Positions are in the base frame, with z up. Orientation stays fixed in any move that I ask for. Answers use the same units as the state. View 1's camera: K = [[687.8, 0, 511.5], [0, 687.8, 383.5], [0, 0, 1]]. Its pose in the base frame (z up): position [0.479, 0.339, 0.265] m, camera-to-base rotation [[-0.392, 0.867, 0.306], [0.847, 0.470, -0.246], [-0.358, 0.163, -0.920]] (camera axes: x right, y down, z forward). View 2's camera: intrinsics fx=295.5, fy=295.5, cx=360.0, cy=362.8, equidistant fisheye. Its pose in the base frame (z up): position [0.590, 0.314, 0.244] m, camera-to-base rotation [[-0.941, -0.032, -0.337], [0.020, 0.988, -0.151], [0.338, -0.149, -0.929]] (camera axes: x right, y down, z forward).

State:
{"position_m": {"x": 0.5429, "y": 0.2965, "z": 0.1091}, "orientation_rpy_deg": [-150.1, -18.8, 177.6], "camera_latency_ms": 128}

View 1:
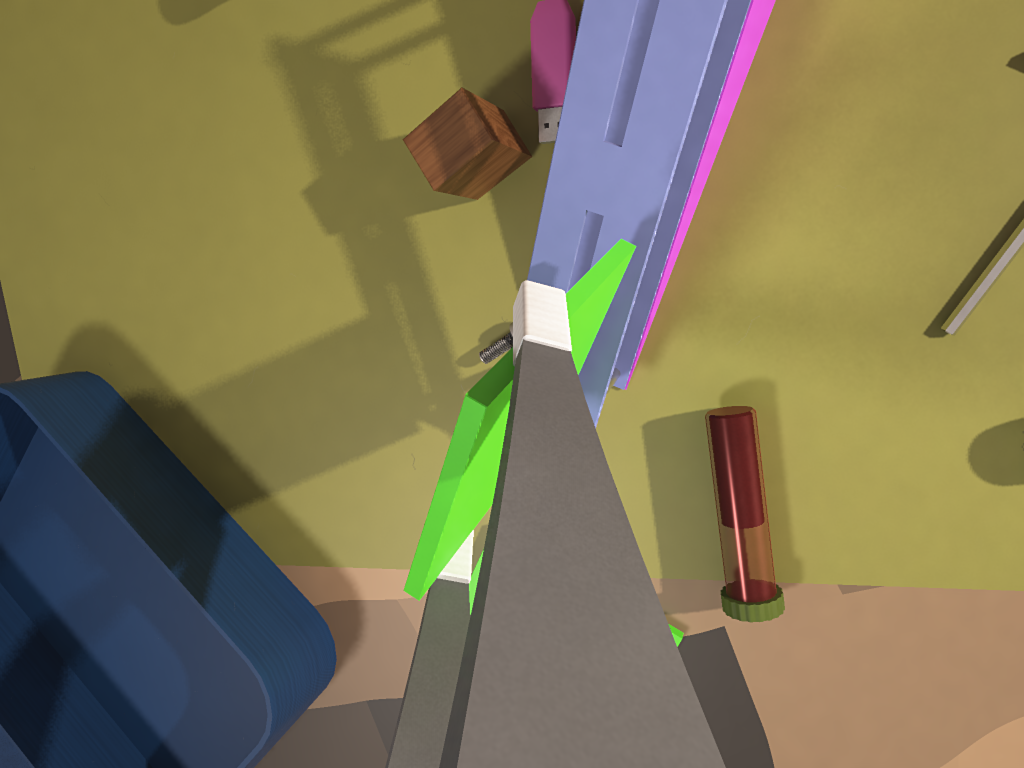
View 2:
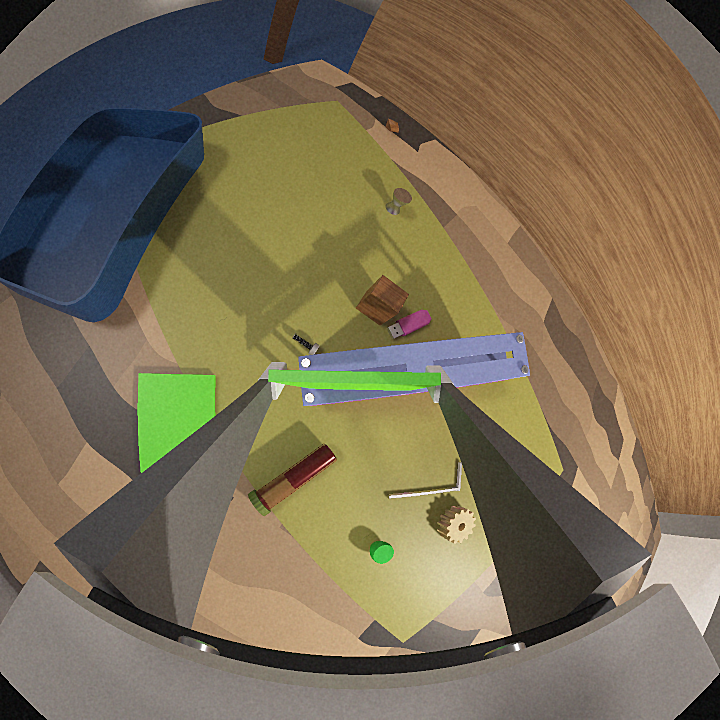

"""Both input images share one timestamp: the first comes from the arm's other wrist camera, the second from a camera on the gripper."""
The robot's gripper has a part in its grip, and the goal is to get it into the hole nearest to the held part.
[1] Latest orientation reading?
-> [-150.1, -18.8, 177.6]
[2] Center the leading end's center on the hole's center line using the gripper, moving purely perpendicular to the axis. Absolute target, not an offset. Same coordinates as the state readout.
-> {"x": 0.5433, "y": 0.2868, "z": 0.1093}
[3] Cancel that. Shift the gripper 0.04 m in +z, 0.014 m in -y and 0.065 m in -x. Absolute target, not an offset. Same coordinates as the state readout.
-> {"x": 0.4779, "y": 0.2825, "z": 0.1491}
